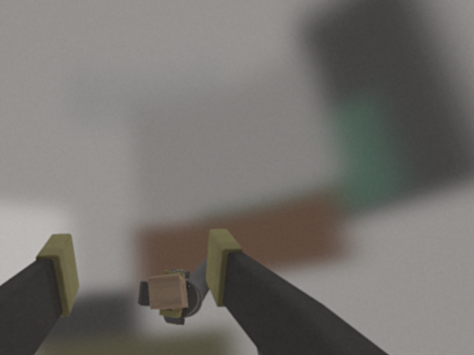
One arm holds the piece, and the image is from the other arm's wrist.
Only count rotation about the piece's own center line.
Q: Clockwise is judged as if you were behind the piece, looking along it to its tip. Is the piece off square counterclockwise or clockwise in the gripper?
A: clockwise
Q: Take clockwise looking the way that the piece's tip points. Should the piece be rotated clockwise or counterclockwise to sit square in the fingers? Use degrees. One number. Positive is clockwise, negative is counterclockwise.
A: -12
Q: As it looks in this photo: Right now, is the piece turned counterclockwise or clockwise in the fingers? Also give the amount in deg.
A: counterclockwise, 12°
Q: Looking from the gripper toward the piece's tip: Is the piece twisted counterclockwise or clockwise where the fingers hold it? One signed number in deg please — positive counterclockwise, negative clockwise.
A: -12
